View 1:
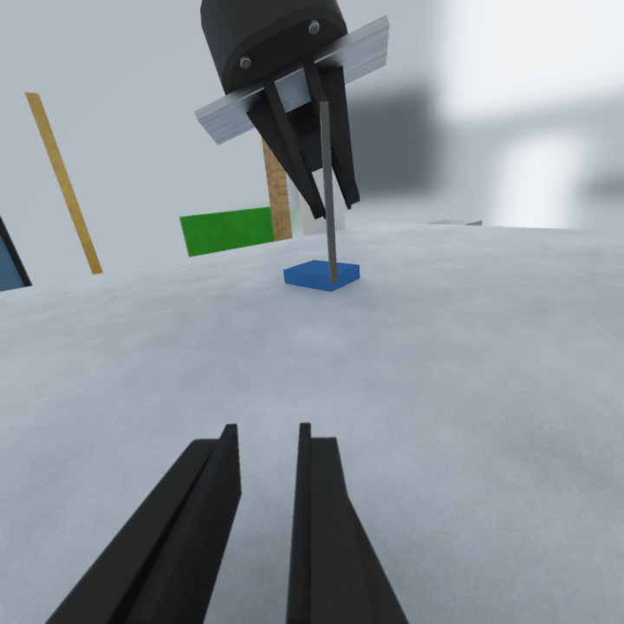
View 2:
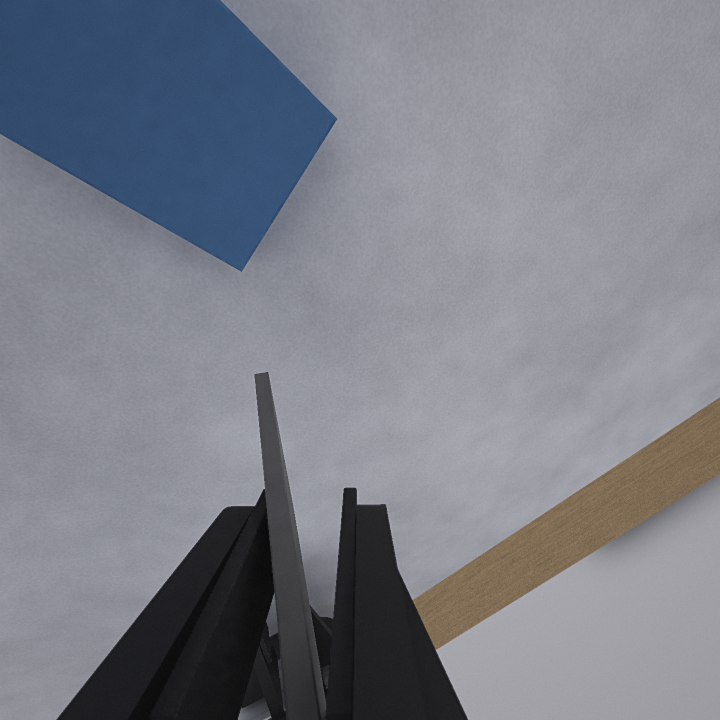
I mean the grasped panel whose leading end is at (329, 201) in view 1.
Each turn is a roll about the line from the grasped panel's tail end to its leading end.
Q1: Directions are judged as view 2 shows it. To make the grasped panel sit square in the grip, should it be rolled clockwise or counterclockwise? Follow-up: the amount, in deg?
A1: clockwise, 17°
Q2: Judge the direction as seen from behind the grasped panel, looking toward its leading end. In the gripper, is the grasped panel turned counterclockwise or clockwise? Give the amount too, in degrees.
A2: counterclockwise, 17°
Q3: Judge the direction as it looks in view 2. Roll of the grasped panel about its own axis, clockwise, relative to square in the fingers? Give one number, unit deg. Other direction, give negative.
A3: -17
